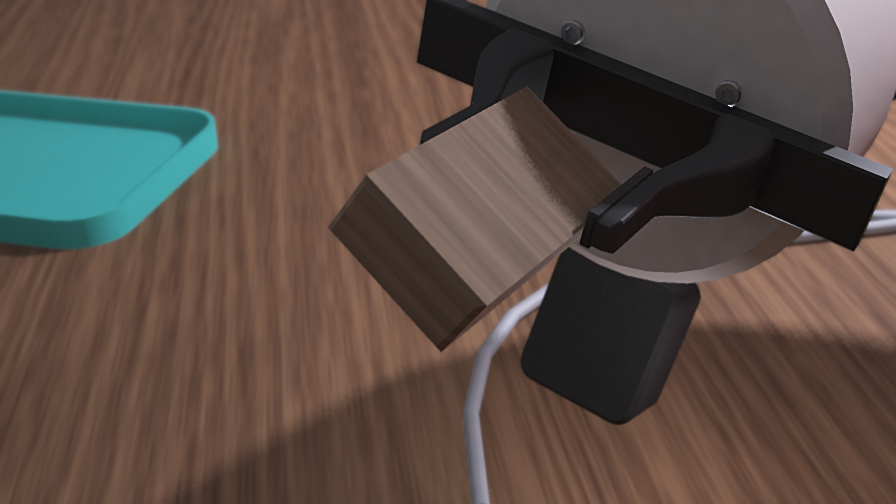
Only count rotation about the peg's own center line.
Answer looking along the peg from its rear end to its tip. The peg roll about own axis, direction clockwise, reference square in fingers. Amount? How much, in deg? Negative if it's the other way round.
-25
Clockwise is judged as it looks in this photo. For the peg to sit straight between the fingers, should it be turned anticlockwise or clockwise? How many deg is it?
25° anticlockwise
